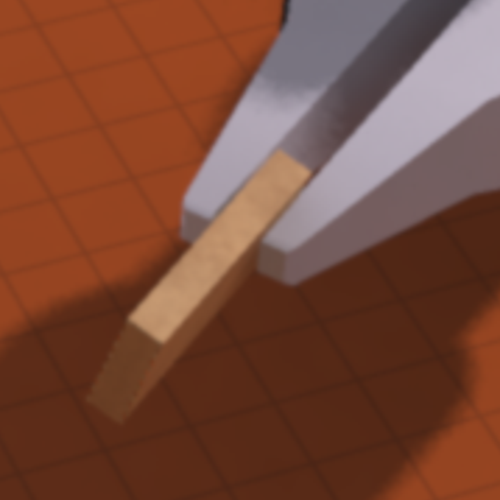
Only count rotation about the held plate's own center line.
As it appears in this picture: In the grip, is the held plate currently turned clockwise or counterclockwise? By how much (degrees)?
18.9° clockwise
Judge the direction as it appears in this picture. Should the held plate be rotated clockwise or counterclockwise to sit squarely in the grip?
counterclockwise
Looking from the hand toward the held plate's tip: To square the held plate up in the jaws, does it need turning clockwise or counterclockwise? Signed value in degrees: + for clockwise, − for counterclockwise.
+18.9
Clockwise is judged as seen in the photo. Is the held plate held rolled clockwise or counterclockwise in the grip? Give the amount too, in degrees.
18.9° clockwise
